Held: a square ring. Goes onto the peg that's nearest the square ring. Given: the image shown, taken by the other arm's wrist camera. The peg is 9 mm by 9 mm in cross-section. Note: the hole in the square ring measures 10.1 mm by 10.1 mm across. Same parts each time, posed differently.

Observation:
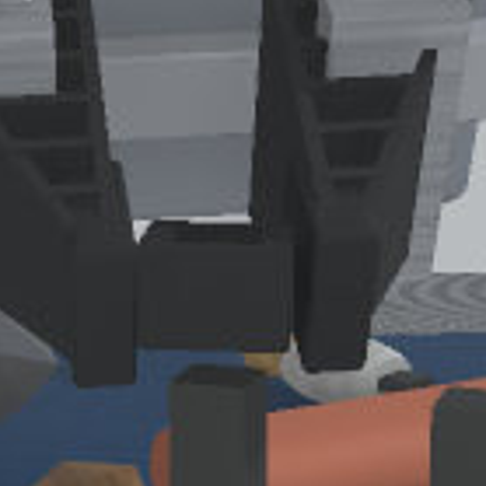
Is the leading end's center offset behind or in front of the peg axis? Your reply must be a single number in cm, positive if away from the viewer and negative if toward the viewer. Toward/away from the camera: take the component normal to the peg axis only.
-0.02
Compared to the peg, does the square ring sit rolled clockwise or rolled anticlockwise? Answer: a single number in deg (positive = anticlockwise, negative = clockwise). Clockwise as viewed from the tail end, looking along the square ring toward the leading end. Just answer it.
15.4
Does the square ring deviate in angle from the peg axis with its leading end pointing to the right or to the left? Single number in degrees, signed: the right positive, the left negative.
-1.0
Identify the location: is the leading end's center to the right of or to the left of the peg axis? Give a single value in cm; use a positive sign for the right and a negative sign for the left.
-0.02
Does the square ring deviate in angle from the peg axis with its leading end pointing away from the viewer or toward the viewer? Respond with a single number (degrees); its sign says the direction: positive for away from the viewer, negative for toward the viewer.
0.5
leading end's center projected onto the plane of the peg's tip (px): (216, 375)
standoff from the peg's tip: 0.51 cm

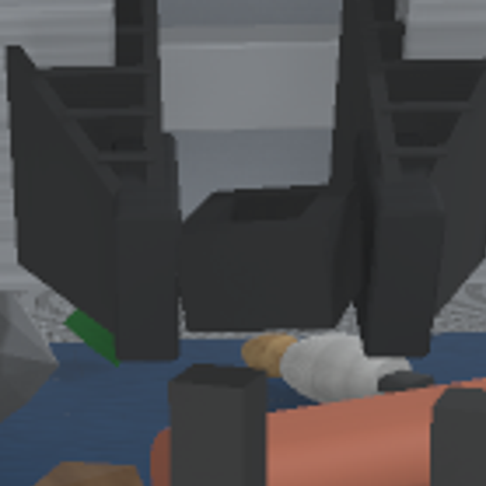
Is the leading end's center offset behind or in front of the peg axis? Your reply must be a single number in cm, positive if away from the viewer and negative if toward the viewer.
-0.28
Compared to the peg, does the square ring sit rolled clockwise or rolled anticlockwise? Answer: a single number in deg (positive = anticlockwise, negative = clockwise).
2.0
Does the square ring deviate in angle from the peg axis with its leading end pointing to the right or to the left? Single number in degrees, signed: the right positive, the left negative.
7.5
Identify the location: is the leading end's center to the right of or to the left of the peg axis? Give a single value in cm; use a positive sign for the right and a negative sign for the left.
0.69
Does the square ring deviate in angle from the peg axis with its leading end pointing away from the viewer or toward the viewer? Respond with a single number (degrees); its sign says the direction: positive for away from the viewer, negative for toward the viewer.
6.0
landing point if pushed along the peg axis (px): (278, 382)
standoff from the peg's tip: 0.90 cm

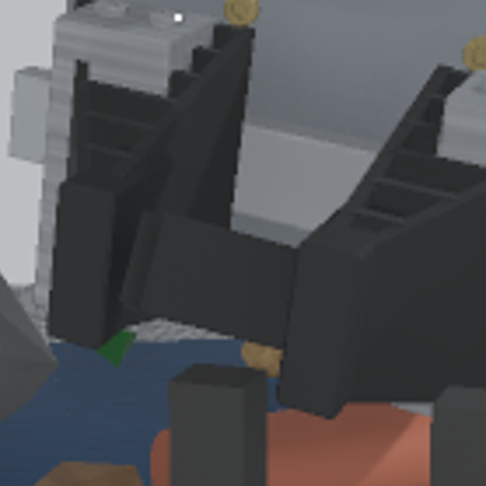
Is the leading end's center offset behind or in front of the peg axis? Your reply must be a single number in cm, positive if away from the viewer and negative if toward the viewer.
0.08
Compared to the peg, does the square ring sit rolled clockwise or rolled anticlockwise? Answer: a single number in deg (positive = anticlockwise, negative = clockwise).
29.0
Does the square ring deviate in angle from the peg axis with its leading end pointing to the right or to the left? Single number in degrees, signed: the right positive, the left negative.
-15.3
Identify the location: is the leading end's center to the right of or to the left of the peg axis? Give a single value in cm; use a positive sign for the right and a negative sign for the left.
-0.25
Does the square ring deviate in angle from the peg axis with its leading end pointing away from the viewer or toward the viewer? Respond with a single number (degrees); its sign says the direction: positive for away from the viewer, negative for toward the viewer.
-11.8
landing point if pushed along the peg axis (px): (197, 373)
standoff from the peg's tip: 0.57 cm

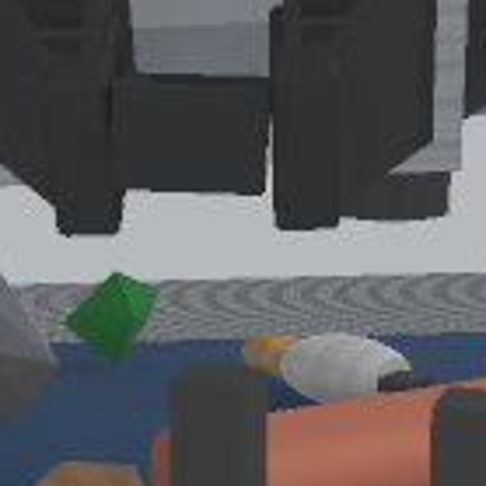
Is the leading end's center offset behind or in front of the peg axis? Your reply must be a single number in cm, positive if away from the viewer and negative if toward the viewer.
0.17
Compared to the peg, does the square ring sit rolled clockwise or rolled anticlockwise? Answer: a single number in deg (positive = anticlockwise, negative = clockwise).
16.7
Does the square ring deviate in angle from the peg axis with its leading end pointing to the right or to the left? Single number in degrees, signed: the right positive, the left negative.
-2.5
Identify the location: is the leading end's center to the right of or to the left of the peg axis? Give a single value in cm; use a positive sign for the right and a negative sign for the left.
-0.30
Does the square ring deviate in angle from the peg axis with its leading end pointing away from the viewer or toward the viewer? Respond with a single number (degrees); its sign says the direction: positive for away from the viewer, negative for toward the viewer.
0.5
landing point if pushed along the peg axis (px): (192, 371)
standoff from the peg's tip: 2.26 cm
